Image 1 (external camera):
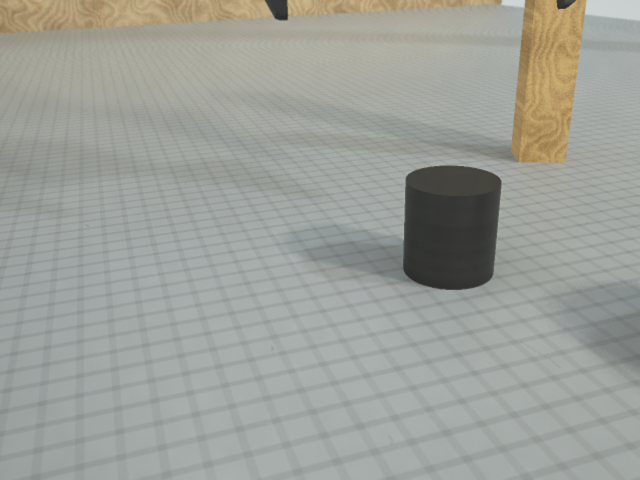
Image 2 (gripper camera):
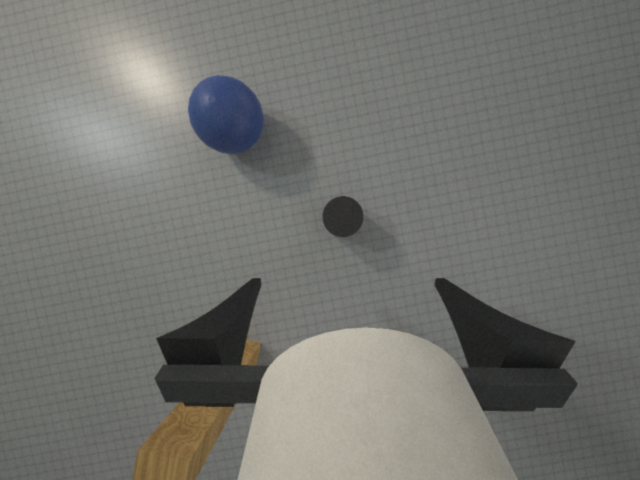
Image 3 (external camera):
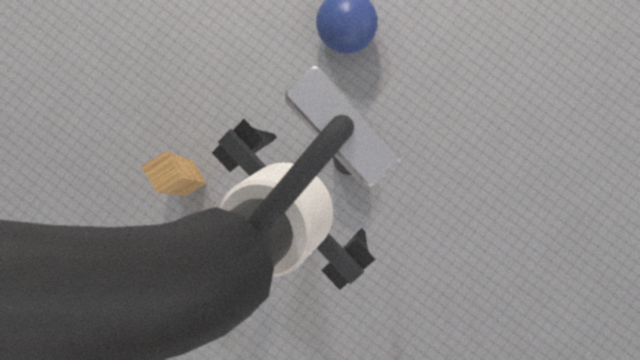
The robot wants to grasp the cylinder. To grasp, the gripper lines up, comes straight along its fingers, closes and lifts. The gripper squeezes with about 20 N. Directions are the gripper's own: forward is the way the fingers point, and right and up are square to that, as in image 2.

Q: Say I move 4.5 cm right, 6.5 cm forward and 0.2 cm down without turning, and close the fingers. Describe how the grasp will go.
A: A finger hits the cylinder on the way in.

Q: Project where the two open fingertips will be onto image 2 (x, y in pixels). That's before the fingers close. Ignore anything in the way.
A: (338, 233) and (462, 232)

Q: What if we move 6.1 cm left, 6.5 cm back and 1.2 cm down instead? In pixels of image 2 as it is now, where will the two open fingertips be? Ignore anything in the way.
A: (47, 420) and (314, 424)

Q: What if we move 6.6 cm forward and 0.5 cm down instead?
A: (281, 236) and (402, 235)

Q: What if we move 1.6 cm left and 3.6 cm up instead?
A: (219, 220) and (414, 218)

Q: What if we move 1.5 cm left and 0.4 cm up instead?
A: (232, 275) and (407, 274)

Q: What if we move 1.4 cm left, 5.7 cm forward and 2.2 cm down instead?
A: (263, 260) and (383, 260)

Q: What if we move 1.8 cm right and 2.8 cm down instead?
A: (297, 319) and (457, 320)

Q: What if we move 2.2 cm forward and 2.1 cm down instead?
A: (272, 287) and (416, 287)

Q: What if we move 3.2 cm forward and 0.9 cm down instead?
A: (273, 264) and (414, 263)
